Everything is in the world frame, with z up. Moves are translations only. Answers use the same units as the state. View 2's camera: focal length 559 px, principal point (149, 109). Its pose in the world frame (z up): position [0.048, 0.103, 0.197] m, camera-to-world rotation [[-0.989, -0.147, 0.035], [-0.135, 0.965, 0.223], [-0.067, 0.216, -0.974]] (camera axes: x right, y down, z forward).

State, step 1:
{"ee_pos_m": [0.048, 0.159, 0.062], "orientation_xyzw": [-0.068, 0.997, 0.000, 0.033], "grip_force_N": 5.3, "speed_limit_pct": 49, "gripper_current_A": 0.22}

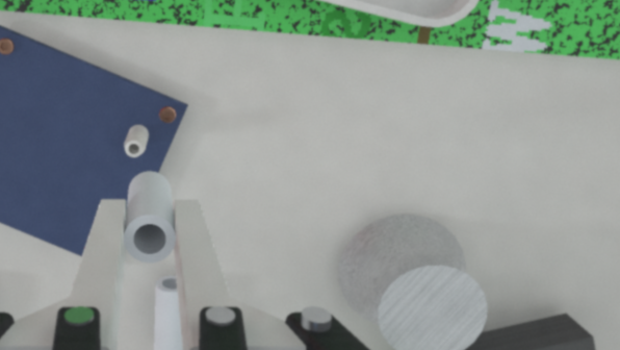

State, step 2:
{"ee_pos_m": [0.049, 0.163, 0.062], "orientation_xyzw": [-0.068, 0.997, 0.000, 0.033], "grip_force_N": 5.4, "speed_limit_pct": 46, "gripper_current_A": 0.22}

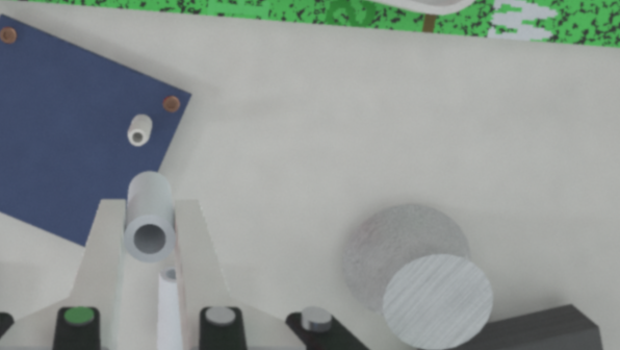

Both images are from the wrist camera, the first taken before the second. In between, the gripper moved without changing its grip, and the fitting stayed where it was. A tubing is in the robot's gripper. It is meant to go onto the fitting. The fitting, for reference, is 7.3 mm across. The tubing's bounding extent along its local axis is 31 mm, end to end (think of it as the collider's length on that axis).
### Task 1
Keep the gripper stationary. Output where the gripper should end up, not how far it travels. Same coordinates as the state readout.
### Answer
[0.049, 0.163, 0.062]
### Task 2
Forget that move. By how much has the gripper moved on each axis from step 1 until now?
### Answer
[0.001, 0.004, 0.000]
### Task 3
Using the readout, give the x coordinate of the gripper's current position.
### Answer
0.049
